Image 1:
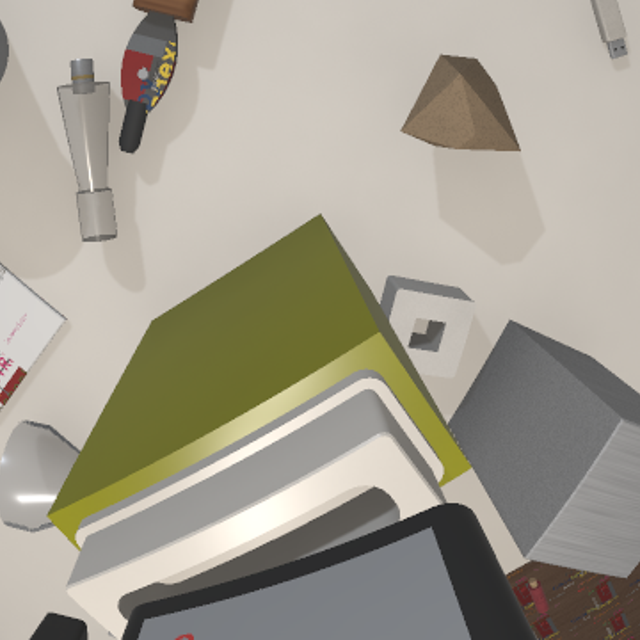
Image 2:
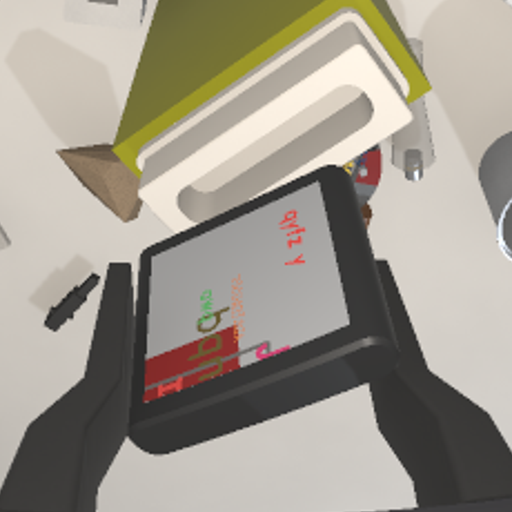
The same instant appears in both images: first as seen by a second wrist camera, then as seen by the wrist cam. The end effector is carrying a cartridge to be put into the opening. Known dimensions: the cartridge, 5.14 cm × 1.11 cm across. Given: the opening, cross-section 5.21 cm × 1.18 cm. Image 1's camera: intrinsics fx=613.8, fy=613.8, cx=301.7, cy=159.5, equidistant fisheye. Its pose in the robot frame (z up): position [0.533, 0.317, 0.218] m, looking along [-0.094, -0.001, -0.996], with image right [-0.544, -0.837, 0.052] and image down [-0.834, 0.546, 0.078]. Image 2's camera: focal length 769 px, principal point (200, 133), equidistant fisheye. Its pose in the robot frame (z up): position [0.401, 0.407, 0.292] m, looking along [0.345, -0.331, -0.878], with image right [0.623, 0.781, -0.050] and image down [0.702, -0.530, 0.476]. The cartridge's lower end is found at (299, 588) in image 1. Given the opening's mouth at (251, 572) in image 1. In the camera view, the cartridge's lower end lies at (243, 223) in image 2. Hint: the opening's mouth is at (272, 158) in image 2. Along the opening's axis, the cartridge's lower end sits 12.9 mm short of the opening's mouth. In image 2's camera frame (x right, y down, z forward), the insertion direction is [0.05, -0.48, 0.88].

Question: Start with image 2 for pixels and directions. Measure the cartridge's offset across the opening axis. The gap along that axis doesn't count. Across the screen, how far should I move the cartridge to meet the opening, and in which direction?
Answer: 6.8 mm to the right
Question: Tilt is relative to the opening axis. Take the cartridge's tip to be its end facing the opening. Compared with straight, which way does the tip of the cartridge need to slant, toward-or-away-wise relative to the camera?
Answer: Away from the camera
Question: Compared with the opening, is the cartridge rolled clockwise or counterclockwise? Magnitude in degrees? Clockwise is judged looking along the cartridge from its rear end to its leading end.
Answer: 8° clockwise
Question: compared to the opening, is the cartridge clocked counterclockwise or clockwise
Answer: clockwise
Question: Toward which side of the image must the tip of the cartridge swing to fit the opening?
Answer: Right
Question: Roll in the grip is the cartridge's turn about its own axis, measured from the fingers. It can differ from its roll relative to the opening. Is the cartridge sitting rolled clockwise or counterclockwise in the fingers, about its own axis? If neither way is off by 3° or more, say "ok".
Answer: Counterclockwise
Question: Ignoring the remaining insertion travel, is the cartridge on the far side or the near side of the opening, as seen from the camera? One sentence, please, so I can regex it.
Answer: It is on the far side.
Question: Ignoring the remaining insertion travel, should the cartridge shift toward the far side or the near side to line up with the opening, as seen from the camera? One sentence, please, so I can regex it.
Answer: It should shift toward the near side.
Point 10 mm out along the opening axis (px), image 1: (249, 614)
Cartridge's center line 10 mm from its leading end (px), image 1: (299, 636)
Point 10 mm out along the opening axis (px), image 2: (273, 181)
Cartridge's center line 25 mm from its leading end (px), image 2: (250, 303)
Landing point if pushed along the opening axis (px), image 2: (243, 191)
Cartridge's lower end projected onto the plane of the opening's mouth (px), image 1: (295, 532)
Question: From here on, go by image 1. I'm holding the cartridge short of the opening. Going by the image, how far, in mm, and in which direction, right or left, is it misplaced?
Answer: 7.0 mm, right
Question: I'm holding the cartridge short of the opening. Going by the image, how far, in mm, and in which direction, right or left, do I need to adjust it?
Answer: 7.0 mm, left
